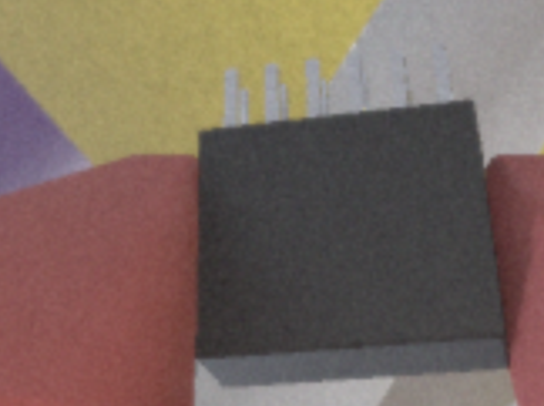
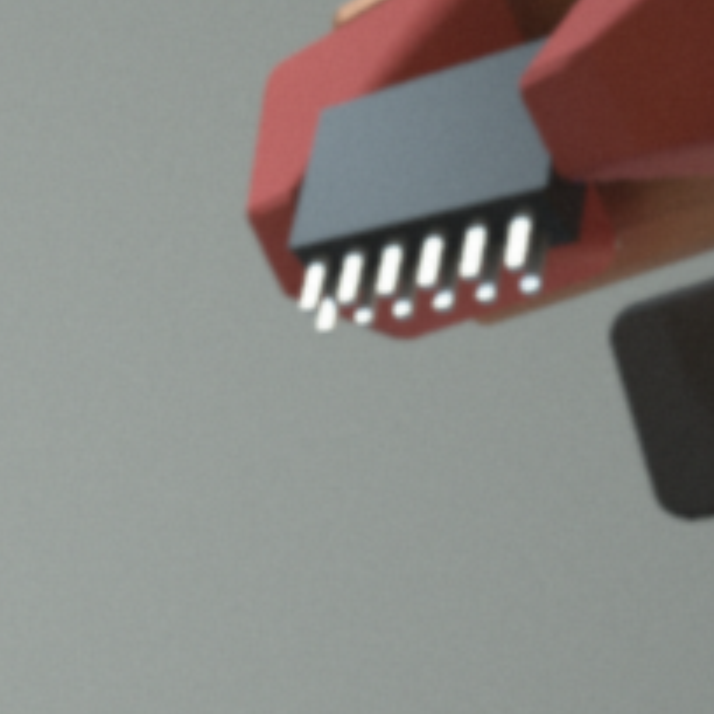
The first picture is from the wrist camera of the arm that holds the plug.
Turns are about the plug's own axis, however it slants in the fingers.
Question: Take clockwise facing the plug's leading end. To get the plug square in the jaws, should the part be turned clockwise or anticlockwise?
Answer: Anticlockwise

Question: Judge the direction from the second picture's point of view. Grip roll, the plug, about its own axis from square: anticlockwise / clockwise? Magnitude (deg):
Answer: Clockwise, 14.1 deg

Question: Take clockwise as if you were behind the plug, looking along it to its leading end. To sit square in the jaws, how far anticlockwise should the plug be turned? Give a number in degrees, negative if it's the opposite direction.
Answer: -14.1

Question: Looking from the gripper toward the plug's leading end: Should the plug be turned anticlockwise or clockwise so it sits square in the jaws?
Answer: Clockwise
